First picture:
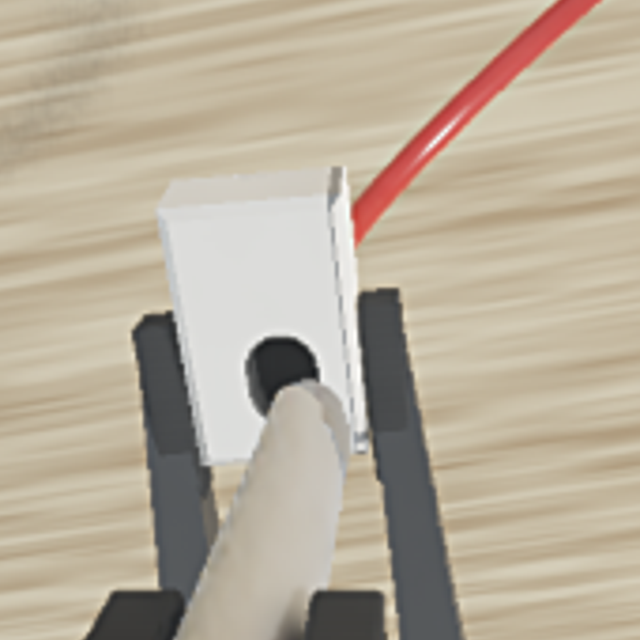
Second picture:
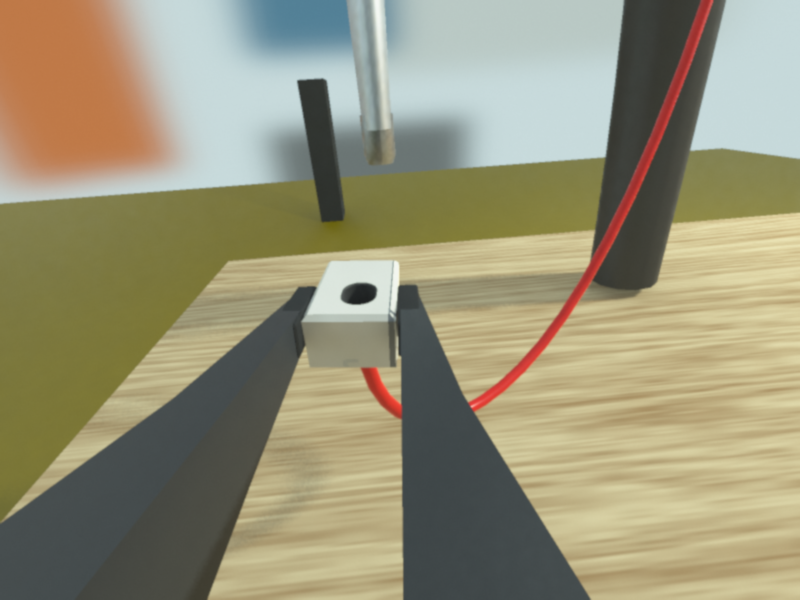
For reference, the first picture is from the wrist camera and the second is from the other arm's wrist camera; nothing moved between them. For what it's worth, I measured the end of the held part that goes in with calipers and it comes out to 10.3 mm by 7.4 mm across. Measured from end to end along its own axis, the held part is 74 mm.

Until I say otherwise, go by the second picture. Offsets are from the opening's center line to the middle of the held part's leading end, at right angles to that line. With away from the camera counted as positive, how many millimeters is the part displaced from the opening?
6.9 mm
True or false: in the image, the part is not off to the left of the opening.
True
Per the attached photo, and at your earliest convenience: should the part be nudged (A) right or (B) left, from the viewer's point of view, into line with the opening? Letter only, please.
B
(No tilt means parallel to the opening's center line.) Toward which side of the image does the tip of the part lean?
Right
